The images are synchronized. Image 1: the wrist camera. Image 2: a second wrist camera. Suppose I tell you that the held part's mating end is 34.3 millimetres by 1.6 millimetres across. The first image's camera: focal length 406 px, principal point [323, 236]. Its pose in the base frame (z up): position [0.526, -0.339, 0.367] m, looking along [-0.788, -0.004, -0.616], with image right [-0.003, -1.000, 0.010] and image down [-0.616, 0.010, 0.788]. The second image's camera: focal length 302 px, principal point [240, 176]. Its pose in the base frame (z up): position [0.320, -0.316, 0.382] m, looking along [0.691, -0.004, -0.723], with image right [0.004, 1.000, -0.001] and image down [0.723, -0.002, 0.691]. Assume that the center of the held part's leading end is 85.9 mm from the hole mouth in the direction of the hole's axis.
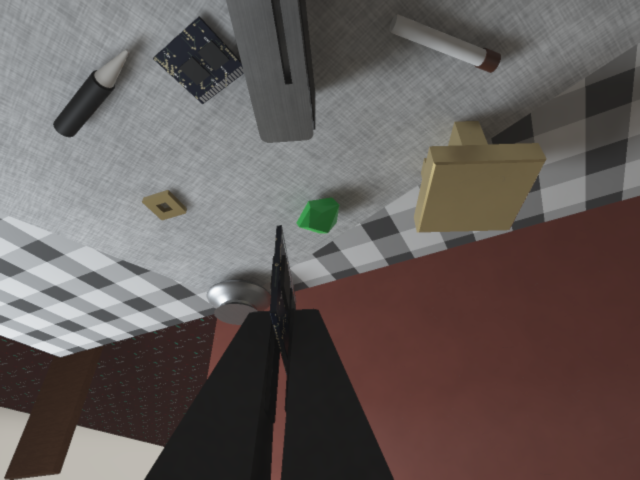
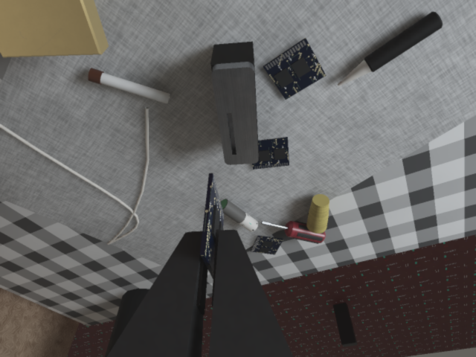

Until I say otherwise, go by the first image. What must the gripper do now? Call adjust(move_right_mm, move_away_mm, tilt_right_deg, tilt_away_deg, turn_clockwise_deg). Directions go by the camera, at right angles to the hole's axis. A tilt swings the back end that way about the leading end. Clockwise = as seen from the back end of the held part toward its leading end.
adjust(-7.8, -29.3, 0, 11, 0)
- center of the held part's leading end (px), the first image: [287, 265]
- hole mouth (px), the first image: [282, 42]
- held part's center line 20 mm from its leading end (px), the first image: [285, 314]
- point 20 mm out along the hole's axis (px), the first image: [279, 69]
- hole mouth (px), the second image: [231, 135]
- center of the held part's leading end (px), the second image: [217, 195]
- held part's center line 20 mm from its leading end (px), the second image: [213, 239]
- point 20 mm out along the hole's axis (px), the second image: [231, 153]
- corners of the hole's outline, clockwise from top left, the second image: [226, 113], [231, 112], [236, 154], [232, 154]
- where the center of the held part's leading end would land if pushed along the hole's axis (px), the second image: [225, 96]
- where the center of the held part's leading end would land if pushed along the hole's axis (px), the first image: [295, 108]

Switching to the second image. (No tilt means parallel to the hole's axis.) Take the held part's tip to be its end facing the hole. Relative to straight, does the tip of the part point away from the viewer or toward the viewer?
toward

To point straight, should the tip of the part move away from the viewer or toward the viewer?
away
